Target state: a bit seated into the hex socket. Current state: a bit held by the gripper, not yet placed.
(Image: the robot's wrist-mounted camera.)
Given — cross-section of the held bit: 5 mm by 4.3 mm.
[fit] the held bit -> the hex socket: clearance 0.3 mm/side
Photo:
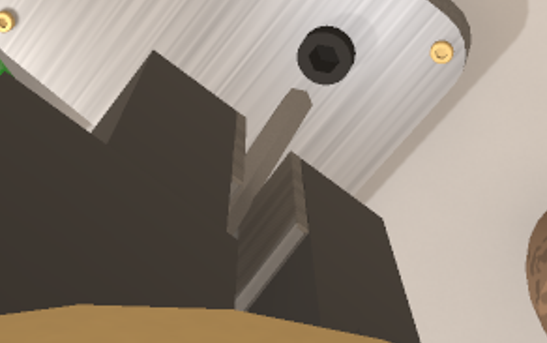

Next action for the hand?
It's lined up and straight, so push it straight in.
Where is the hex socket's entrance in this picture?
(323, 58)
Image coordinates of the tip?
(298, 101)
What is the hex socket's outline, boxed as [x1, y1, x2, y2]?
[308, 44, 339, 73]
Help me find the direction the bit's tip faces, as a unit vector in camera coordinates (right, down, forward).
[0.25, -0.32, 0.92]
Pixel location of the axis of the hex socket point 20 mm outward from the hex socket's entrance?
(298, 97)
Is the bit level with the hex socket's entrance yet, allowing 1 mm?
no
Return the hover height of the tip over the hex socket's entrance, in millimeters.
21.6 mm
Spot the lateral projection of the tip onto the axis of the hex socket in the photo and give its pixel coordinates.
(296, 101)
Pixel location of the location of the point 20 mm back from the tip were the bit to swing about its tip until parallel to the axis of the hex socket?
(267, 148)
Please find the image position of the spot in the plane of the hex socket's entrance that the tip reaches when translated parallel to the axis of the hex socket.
(325, 58)
